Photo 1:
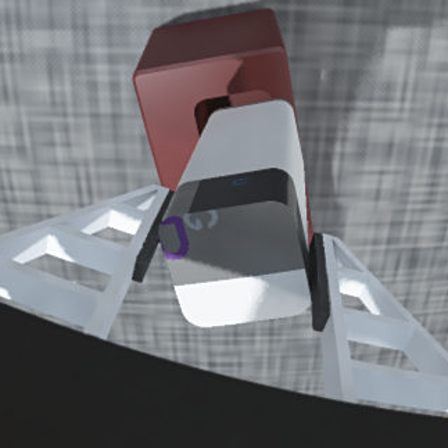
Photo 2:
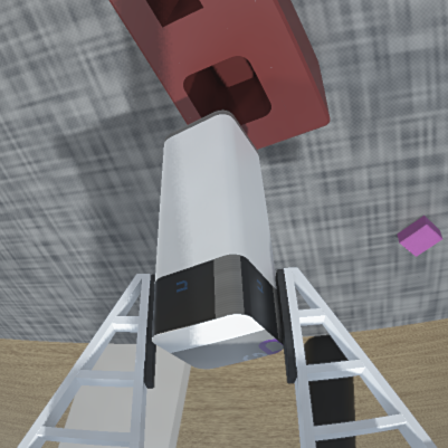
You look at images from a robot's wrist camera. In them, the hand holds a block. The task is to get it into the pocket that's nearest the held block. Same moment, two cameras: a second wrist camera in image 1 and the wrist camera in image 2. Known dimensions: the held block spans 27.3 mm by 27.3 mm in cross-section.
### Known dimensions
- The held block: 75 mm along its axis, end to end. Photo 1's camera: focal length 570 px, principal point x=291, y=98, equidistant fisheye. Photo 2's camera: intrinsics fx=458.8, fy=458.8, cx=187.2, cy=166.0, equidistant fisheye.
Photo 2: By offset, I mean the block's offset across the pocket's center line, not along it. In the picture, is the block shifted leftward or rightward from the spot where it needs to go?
It's shifted leftward.

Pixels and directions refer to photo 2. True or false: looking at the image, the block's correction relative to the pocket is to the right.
True

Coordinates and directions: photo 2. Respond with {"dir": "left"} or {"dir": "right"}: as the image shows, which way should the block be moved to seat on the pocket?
{"dir": "right"}

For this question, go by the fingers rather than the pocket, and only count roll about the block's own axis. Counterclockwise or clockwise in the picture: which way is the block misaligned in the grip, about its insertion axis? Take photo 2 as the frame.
counterclockwise

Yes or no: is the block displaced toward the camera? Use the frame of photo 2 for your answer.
No

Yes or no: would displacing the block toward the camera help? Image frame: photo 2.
Yes

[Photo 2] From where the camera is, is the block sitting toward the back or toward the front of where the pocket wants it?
back

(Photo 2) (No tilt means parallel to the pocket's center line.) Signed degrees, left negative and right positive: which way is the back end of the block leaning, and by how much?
+9.1°

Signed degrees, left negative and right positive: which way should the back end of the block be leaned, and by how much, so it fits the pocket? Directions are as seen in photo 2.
-9.1°

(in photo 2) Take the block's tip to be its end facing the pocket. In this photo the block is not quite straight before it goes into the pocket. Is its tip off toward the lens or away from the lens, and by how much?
Toward the lens, 4.8°

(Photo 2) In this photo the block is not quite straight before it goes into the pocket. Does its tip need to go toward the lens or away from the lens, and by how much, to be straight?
Away from the lens, 4.8°

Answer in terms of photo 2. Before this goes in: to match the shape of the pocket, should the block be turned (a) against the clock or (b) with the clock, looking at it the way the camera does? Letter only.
b

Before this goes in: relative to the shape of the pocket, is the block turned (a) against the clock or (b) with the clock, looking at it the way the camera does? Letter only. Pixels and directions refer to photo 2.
a
